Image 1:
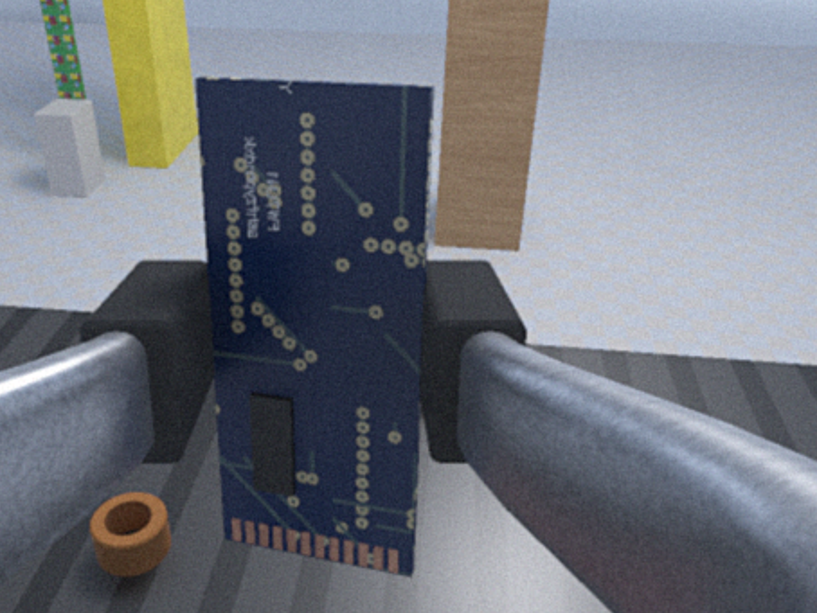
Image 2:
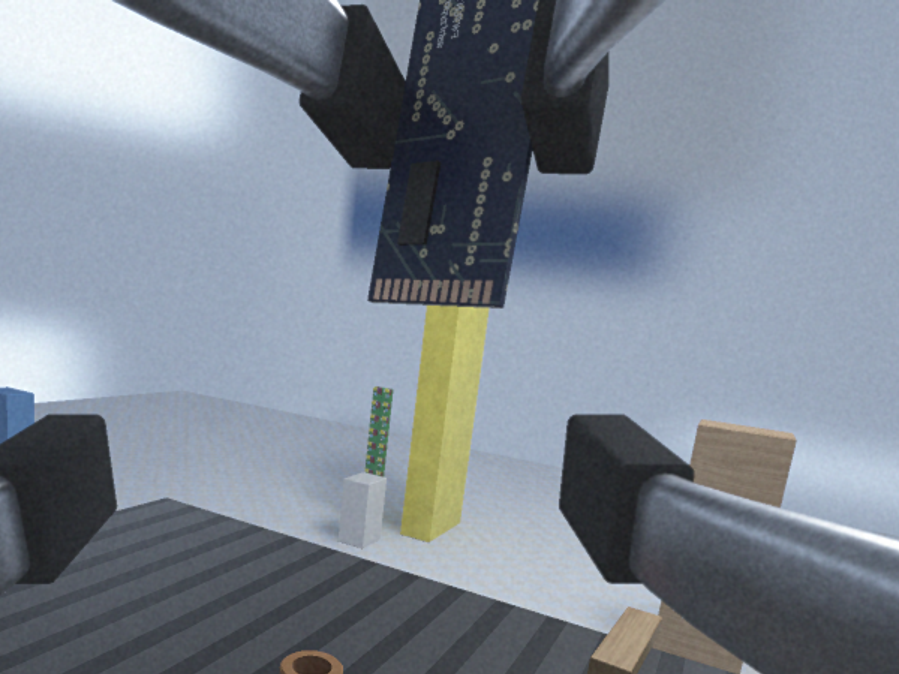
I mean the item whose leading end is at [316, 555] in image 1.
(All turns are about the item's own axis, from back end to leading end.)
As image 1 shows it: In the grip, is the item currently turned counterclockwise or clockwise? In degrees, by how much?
clockwise, 16°
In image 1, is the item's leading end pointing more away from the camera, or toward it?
away
